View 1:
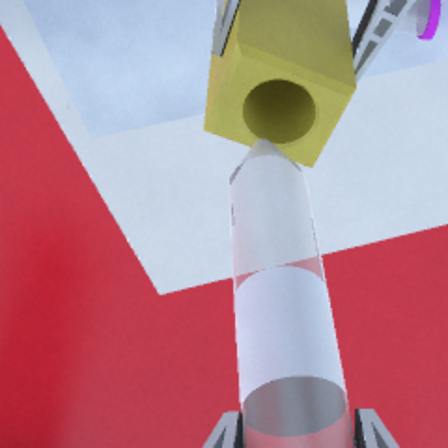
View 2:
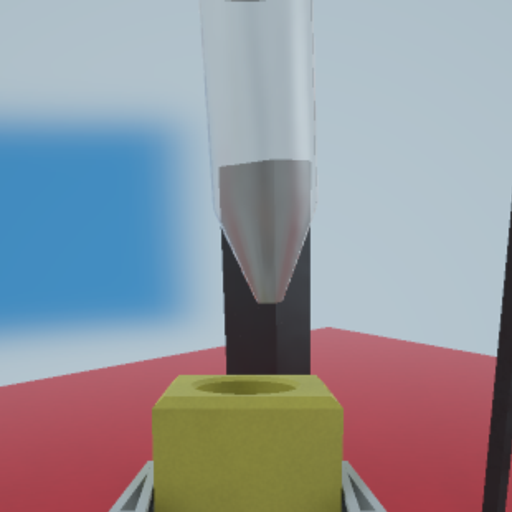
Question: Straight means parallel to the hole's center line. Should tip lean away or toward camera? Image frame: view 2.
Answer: toward

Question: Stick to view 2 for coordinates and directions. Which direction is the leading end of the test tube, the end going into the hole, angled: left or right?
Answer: right

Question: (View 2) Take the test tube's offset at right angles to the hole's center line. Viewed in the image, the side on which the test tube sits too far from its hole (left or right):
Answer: Right
